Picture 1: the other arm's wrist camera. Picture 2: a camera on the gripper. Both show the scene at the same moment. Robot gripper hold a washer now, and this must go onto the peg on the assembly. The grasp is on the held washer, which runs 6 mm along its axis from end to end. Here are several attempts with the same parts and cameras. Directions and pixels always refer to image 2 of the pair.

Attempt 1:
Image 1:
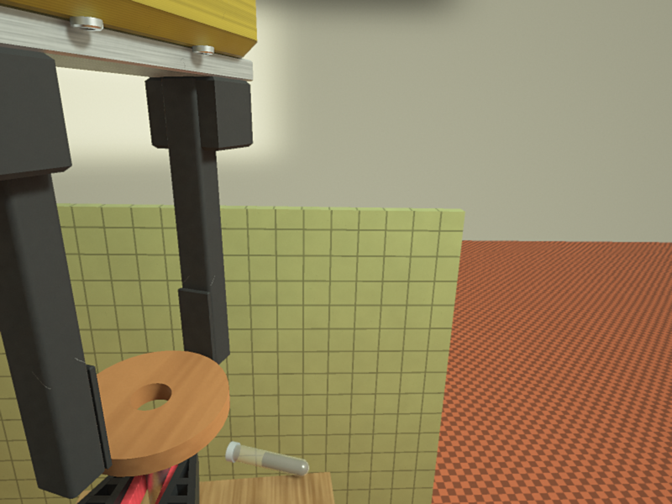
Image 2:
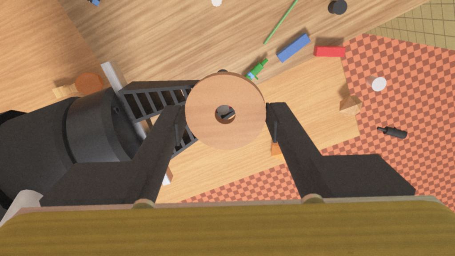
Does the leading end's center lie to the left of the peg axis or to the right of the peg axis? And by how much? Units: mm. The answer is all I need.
1.6 mm right

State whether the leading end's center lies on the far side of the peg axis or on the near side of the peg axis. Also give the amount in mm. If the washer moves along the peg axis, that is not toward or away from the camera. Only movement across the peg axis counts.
0.1 mm to the near side

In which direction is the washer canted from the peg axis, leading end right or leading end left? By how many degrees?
5° right

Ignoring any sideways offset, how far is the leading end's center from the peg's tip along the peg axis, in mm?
2.4 mm

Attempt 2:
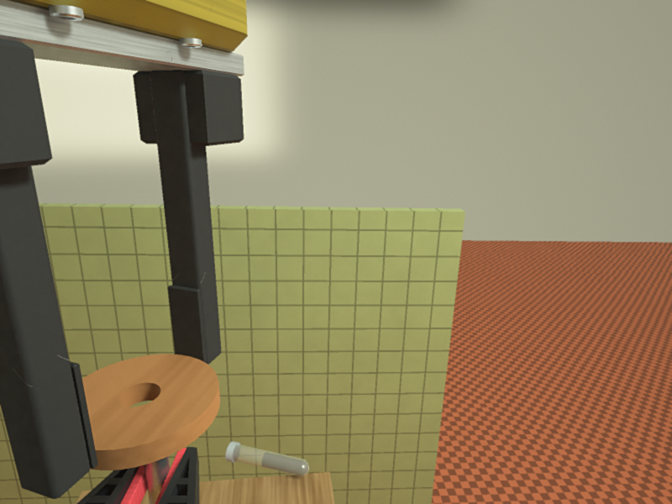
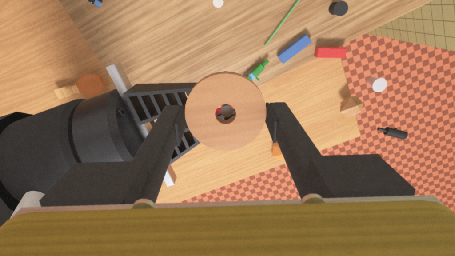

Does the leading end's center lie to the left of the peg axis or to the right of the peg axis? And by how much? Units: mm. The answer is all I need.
0.7 mm left

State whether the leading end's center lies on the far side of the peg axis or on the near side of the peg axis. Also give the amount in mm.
1.8 mm to the near side

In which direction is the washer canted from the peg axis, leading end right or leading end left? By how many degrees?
0°

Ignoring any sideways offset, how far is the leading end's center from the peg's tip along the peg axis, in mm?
3.7 mm
